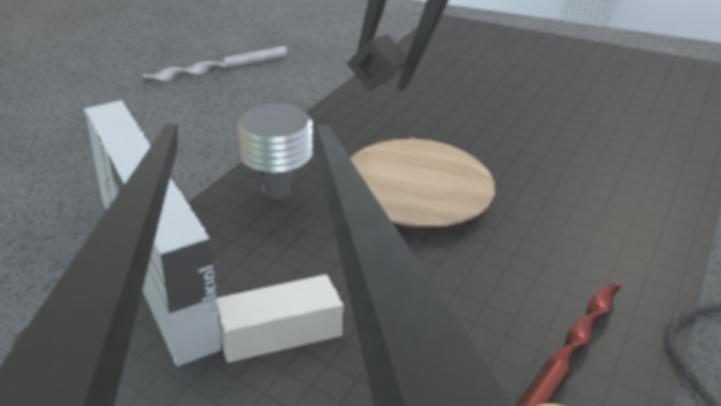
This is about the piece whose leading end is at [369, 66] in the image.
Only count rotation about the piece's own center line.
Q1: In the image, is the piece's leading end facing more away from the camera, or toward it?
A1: Toward
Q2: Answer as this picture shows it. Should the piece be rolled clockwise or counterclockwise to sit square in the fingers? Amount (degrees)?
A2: Counterclockwise, 29°
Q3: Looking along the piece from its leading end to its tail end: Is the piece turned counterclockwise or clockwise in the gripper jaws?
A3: Clockwise
